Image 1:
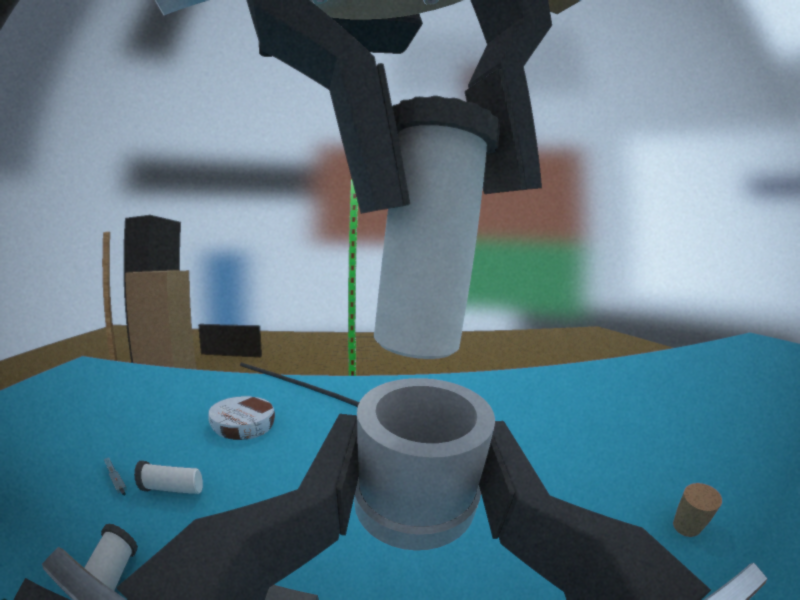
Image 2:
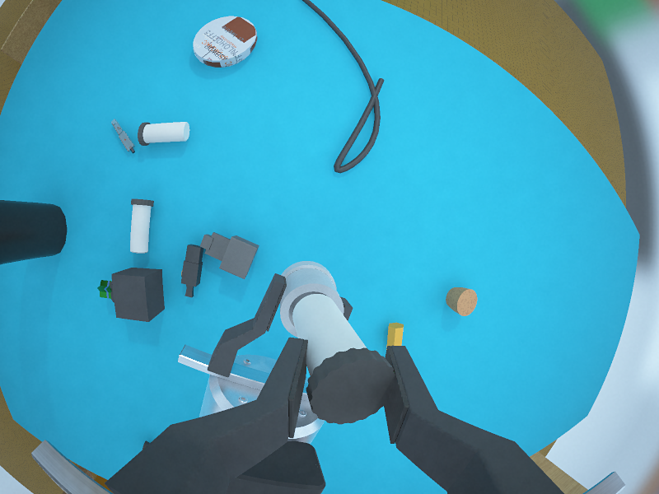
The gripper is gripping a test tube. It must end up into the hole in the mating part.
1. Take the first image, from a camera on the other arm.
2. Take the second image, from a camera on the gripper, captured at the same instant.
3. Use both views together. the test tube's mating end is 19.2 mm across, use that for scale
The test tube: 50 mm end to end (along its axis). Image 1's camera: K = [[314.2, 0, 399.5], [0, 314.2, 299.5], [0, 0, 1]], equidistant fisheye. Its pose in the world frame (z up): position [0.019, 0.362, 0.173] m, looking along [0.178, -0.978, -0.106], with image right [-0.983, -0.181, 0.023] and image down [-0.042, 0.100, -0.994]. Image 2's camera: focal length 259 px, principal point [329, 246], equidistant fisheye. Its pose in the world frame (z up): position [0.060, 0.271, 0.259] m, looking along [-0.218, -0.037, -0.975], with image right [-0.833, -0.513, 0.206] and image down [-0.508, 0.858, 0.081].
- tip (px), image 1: [416, 343]
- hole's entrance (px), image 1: [426, 410]
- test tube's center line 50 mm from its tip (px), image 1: [444, 119]
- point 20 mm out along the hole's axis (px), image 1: [435, 327]
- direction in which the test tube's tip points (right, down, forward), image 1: [-0.12, 0.97, 0.20]
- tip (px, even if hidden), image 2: [314, 313]
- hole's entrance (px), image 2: [312, 313]
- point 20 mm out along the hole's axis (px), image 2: [318, 335]
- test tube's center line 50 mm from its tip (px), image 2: [355, 395]
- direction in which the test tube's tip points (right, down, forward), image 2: [-0.26, -0.20, 0.94]
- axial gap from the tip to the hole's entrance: 13.7 mm
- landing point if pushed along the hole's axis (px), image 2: [311, 300]
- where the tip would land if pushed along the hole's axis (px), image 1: [412, 396]
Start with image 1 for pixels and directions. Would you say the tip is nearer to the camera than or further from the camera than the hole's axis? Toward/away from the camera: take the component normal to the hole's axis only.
further
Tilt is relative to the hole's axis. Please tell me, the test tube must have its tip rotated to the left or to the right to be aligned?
To the right.
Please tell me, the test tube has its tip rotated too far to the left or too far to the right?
Too far to the left.
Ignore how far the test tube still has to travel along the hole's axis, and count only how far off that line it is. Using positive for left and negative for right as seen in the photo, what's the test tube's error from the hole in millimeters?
+3.7 mm
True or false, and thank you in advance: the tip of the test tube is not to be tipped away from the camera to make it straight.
False
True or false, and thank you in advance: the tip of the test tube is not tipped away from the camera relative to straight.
True
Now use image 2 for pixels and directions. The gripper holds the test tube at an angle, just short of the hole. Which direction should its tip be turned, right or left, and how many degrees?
Right, 5 degrees
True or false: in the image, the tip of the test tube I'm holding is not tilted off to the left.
False
